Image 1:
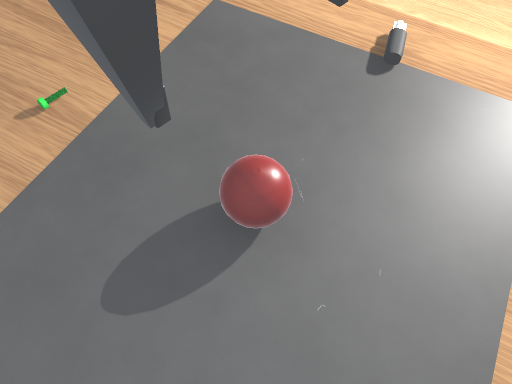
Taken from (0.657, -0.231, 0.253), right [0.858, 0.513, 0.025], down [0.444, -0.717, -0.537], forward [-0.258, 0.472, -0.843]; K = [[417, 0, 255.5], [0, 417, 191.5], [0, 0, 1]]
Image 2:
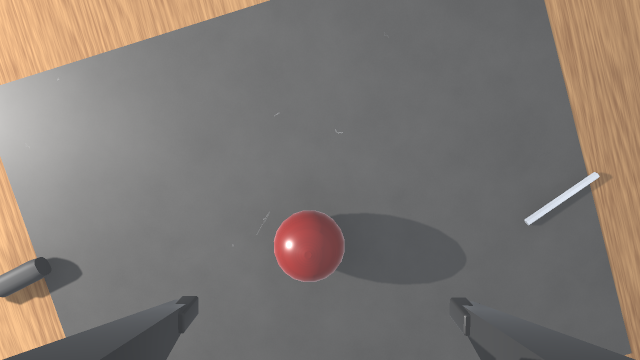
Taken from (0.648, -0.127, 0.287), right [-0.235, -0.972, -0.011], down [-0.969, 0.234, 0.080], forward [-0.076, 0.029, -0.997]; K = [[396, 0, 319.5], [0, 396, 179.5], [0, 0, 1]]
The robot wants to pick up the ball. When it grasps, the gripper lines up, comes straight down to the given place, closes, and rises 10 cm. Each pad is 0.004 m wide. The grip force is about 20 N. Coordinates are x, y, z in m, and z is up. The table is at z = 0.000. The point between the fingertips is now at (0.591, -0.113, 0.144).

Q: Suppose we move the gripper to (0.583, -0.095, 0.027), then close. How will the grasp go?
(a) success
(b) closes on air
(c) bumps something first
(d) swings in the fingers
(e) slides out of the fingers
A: a

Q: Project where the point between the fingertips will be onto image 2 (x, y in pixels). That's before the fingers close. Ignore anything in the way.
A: (300, 253)
